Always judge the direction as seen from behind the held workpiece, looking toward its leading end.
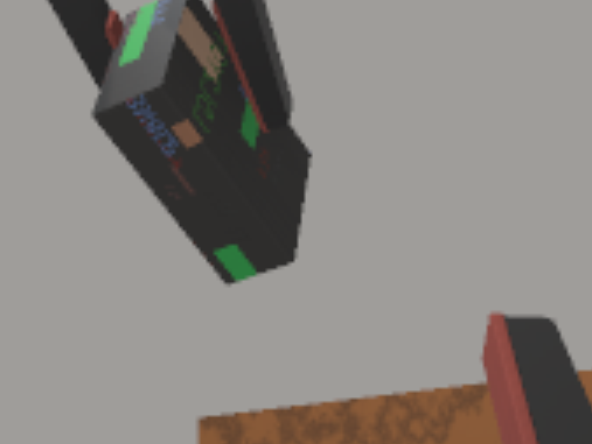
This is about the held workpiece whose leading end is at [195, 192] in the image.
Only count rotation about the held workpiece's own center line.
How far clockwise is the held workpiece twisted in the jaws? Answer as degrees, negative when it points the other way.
13
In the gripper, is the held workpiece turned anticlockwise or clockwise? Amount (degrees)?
clockwise, 13 degrees
